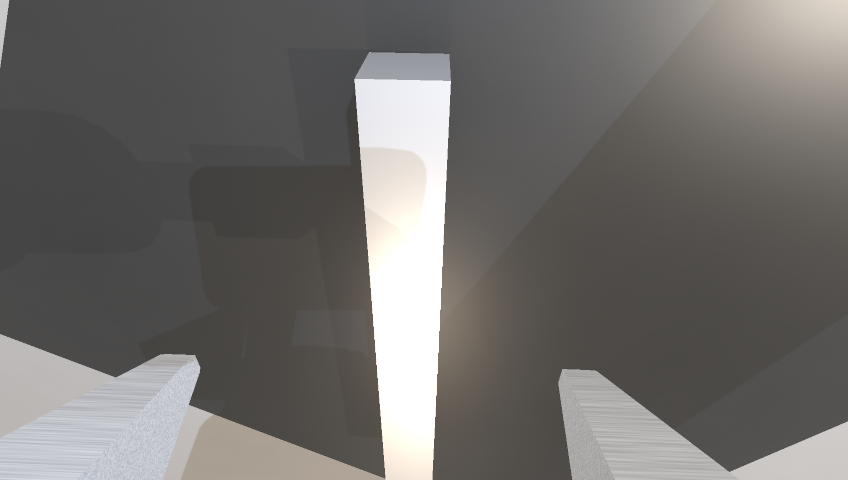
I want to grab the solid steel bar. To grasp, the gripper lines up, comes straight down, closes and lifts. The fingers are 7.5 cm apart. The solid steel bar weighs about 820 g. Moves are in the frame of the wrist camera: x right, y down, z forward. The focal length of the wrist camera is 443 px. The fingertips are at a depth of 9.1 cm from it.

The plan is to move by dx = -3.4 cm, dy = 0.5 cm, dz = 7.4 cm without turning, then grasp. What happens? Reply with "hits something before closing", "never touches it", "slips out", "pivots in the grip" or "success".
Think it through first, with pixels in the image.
Open fingertips: [207, 321] and [407, 328]
Their height above the table: 1.4 cm
Way in: a finger hits the solid steel bar at [405, 347].
Answer: hits something before closing
